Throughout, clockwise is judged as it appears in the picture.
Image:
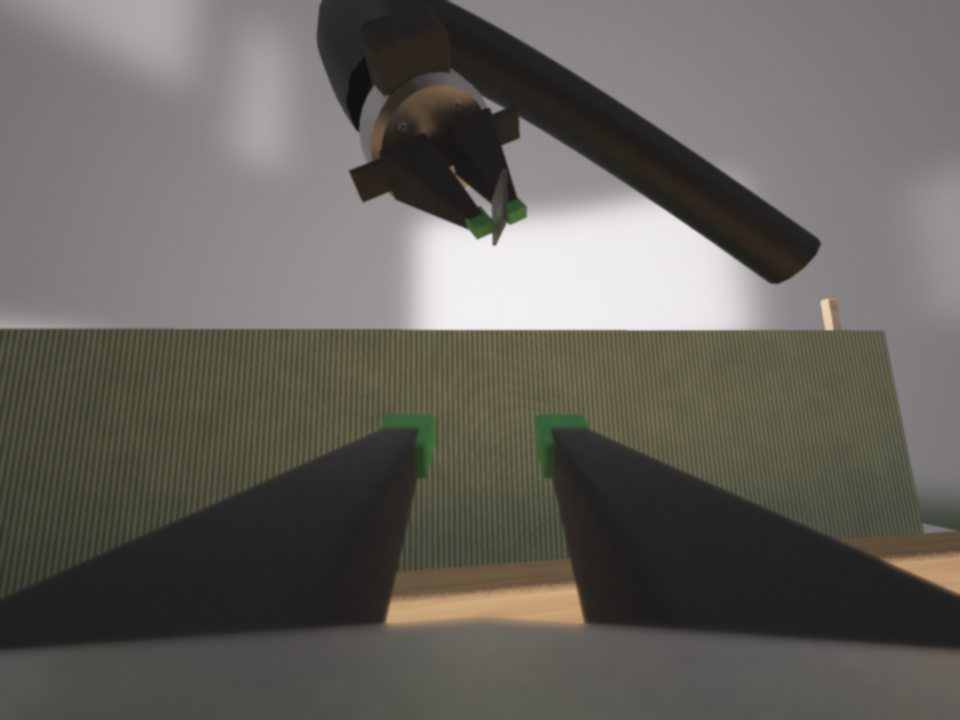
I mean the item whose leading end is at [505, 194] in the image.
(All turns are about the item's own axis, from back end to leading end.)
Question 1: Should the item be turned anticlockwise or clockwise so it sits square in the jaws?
Anticlockwise

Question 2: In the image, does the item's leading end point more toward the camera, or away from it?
Toward

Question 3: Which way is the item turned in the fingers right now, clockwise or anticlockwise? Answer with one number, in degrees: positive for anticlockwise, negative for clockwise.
-27
